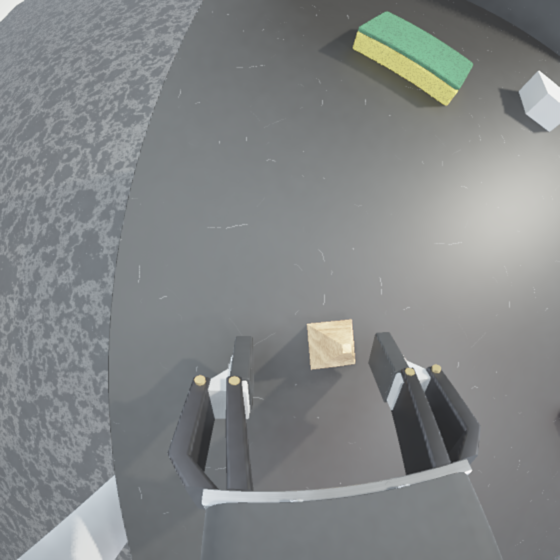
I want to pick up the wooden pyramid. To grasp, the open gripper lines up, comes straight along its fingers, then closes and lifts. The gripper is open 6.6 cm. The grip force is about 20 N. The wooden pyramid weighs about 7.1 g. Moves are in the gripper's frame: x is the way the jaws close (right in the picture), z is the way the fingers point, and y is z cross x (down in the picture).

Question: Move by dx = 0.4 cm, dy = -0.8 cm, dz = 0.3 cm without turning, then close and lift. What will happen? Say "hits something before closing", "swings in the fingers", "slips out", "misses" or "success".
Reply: success

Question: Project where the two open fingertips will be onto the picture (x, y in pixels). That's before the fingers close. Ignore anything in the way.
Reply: (260, 338) and (378, 334)

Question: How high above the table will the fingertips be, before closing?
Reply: 2.4 cm
